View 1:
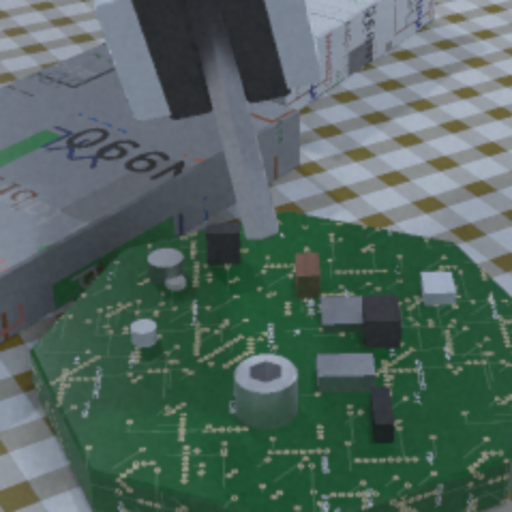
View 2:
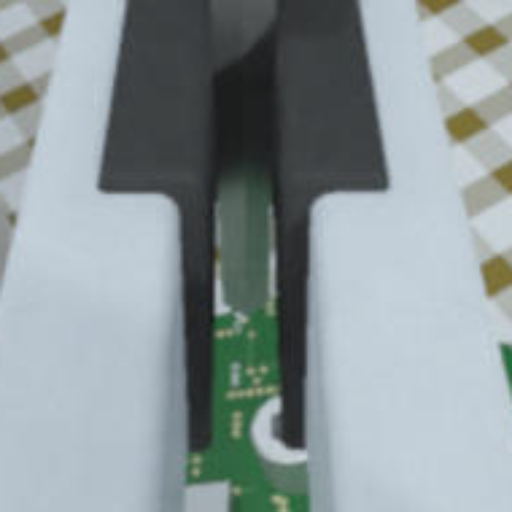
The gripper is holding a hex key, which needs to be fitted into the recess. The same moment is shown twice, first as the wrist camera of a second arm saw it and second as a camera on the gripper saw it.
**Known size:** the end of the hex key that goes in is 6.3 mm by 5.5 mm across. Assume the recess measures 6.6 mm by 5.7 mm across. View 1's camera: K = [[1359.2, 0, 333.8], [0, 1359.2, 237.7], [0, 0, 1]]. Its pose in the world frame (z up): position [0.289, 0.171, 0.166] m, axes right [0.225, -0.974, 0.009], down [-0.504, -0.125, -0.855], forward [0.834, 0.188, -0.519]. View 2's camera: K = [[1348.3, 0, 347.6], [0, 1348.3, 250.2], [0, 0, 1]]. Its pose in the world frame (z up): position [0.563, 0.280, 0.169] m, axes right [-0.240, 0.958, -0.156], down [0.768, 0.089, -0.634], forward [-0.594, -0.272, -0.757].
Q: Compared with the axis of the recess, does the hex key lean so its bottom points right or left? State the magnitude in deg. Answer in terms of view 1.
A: 12° right

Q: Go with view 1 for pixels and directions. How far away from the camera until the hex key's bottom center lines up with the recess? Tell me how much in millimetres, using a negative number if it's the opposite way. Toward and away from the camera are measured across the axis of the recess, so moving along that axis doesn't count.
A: 0

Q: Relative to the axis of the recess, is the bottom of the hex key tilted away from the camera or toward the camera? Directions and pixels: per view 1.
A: Toward
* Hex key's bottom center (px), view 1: (262, 233)
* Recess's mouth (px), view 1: (265, 371)
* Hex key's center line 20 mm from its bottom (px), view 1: (234, 121)
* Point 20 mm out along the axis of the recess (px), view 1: (263, 277)
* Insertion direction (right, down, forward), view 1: [-0.01, 0.85, 0.52]
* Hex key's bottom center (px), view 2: (245, 293)
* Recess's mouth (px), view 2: (291, 424)
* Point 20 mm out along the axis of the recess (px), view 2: (260, 337)
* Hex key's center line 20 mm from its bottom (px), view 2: (244, 200)
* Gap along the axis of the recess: 29 mm
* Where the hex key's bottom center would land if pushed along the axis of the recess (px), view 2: (291, 424)
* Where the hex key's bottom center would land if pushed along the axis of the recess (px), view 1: (265, 371)

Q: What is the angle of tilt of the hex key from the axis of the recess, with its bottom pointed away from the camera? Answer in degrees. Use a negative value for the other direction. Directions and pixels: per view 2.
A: 13

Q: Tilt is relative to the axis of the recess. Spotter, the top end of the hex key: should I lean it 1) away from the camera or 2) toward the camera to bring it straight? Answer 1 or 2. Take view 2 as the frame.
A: 1
